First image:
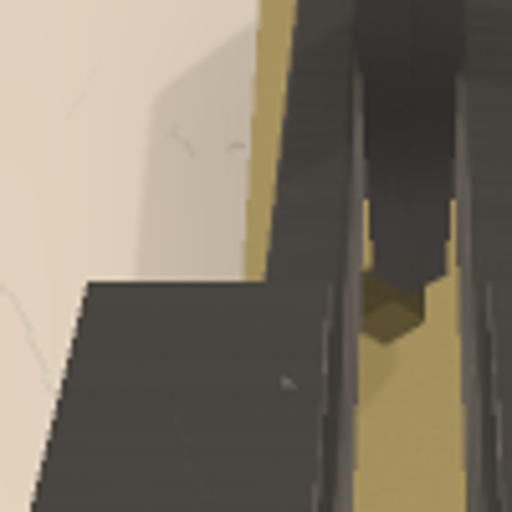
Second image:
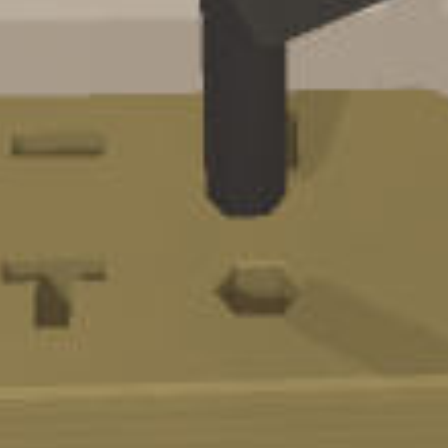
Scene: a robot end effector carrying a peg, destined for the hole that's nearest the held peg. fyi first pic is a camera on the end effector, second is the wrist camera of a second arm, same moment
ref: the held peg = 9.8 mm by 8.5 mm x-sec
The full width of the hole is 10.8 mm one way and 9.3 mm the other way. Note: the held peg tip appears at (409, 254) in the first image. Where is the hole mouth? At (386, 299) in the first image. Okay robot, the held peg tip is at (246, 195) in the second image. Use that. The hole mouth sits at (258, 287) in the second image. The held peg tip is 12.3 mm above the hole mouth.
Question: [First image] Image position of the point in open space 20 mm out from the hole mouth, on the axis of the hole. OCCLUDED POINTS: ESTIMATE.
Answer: (378, 239)
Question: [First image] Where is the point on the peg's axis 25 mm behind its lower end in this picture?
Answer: (409, 164)
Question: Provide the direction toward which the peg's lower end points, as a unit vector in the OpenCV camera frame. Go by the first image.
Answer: [0.00, 0.53, 0.85]
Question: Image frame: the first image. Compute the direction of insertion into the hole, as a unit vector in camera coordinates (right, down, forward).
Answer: [0.03, 0.53, 0.85]
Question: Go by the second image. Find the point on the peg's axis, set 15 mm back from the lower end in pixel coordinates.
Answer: (244, 94)
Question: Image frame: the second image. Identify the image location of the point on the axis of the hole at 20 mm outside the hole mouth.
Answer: (257, 161)
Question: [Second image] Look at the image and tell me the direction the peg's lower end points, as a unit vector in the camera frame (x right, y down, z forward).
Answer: [-0.02, 0.73, 0.69]
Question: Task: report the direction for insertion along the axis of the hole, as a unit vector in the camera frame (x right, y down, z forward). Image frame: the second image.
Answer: [-0.03, 0.71, 0.71]
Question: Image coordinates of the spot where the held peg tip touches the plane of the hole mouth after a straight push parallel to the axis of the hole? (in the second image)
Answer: (247, 271)
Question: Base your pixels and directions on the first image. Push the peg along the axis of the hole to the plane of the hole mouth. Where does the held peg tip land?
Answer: (412, 290)
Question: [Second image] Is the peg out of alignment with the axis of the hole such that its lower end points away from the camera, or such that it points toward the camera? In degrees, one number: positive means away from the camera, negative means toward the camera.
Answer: -2
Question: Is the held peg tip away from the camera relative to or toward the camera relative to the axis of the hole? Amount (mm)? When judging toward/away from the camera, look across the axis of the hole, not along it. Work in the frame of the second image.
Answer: 3.1 mm away
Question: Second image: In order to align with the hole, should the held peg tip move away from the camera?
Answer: no
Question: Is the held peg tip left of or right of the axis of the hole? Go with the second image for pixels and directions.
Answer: left
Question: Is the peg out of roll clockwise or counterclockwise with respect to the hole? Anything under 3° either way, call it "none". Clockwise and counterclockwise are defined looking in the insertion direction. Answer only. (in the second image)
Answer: none
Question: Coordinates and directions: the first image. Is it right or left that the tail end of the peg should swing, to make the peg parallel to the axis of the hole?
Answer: left
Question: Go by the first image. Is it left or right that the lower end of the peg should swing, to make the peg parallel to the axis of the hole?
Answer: right
